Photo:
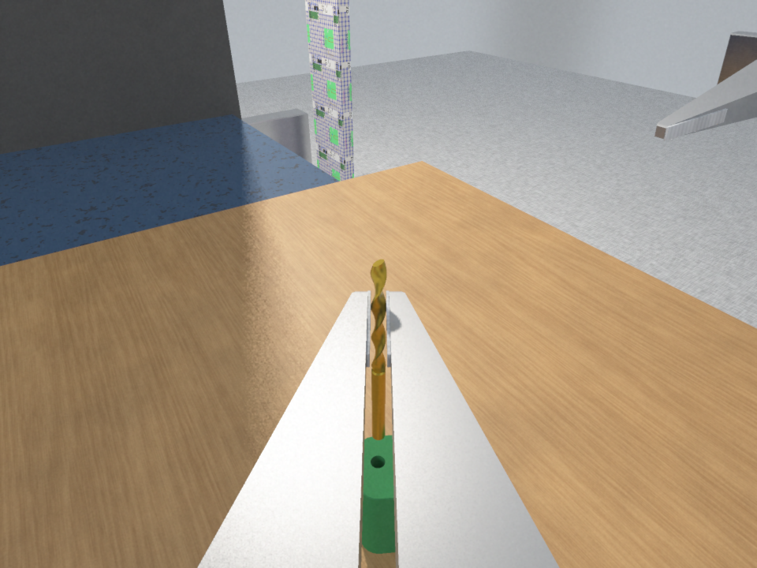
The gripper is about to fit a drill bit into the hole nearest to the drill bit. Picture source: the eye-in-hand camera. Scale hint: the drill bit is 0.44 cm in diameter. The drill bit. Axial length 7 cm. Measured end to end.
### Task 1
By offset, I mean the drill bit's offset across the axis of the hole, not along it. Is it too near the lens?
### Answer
Yes
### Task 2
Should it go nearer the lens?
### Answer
No
